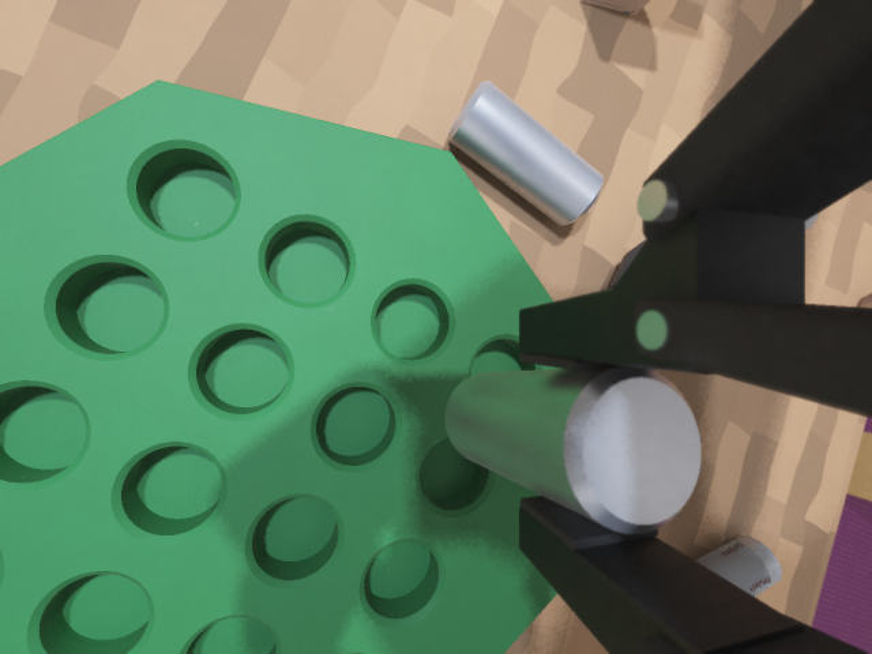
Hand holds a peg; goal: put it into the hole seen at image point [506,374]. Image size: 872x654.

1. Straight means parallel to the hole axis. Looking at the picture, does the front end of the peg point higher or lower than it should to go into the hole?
lower
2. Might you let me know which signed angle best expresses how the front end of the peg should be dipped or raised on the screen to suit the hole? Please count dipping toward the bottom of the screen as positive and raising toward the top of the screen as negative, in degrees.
-6°
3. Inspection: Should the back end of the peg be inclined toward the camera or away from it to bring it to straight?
The back end should be inclined 3° away from the camera.
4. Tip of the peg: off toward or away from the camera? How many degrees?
Away, 3°
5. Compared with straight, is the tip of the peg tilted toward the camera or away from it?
The tip is tilted 3° away from the camera.
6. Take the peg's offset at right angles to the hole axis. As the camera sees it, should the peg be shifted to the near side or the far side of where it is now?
the far side
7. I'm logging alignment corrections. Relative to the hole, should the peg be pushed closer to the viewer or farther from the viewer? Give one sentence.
It should be pushed farther from the viewer.
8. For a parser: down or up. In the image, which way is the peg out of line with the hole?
down
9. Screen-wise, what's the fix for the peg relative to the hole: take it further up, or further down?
Take it further up on the screen.
